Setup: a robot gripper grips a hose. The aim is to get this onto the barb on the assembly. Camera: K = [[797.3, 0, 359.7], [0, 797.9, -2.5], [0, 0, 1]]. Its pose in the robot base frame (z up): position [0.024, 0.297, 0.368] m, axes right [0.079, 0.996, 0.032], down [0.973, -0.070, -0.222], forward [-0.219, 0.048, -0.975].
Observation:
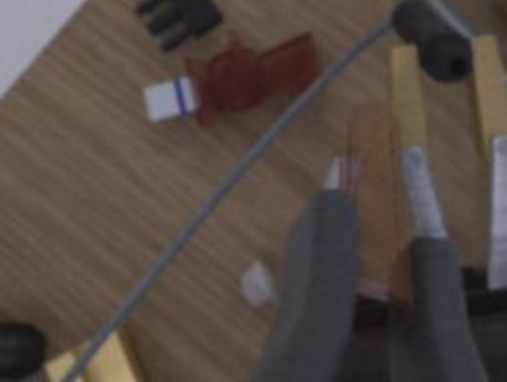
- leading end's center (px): [370, 126]
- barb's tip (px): [457, 67]
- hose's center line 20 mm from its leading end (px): [371, 191]
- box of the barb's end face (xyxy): [443, 53, 471, 81]
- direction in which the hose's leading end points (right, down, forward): [0.00, -0.46, 0.89]
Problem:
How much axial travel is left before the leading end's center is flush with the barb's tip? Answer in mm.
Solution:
Hard to tell from nearly end-on: probably 5 to 24 mm. A side view would help.
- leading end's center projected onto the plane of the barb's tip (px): [364, 103]
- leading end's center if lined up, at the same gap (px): [475, 85]
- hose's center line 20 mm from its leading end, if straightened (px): [377, 154]
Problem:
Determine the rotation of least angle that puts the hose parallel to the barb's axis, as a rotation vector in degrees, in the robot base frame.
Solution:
[-4, -22, 1]
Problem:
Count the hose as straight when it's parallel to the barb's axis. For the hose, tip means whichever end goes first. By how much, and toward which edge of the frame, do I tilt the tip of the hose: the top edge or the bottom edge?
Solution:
22° toward the bottom edge
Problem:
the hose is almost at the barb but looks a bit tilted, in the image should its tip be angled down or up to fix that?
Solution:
its tip should be angled down.
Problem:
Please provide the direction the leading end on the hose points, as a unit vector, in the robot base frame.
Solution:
[-0.64, 0.07, -0.76]
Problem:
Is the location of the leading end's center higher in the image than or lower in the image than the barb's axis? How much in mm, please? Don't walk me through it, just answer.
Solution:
8.2 mm lower
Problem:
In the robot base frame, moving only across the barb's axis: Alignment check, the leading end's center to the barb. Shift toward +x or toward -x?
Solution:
-x
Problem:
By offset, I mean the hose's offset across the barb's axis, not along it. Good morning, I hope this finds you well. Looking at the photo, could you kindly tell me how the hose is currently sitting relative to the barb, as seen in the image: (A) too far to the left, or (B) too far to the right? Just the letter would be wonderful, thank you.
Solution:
A
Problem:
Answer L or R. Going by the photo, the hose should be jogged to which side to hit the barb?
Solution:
R
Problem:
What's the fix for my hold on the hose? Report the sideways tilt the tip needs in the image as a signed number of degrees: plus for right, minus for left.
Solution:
-3°
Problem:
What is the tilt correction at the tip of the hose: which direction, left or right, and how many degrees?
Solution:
Left, 3°
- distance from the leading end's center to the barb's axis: 23.3 mm
